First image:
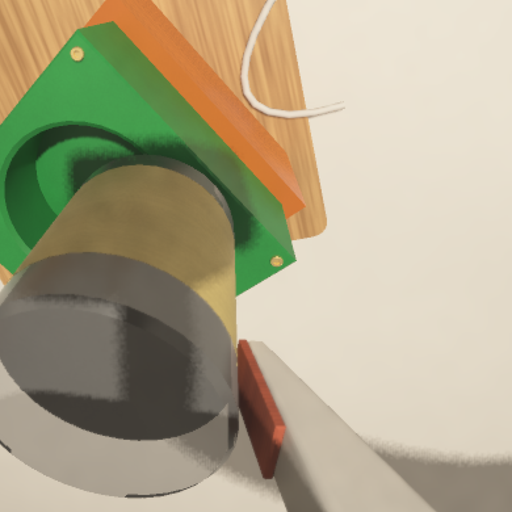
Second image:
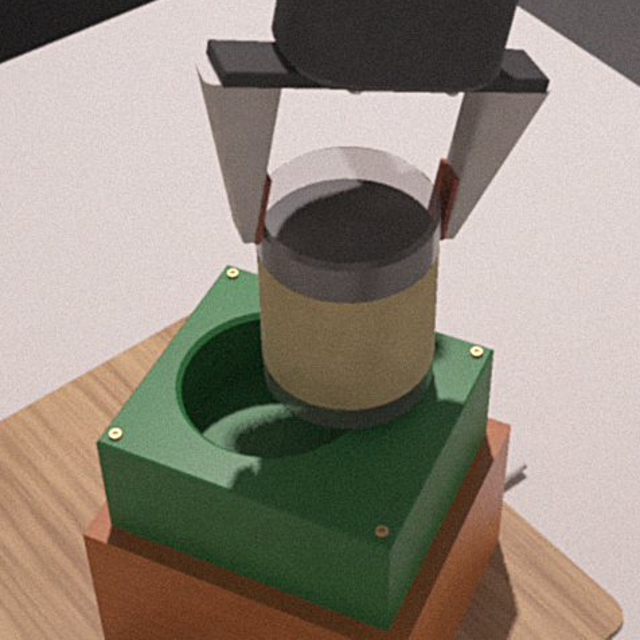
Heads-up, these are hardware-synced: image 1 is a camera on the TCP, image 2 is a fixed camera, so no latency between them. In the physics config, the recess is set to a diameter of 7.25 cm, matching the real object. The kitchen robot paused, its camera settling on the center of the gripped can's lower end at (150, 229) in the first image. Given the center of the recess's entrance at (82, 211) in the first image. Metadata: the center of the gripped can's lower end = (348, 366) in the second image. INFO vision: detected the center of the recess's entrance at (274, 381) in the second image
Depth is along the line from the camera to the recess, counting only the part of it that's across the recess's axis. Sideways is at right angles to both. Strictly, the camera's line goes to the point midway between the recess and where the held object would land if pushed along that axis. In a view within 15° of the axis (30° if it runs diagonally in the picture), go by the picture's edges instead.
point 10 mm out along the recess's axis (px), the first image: (75, 222)
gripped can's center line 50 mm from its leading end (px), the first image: (123, 311)
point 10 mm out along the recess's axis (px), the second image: (273, 363)
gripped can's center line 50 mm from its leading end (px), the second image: (348, 275)
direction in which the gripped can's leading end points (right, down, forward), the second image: [-0.01, 0.73, 0.68]
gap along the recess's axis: 1.9 mm
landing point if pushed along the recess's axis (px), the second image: (348, 370)
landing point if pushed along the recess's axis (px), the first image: (151, 227)
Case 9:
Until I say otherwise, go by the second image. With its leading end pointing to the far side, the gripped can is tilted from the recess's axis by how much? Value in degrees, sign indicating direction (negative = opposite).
0
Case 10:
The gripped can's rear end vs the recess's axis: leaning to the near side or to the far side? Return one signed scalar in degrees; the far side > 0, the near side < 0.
0
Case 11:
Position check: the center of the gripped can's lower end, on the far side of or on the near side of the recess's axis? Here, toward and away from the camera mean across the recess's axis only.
far side
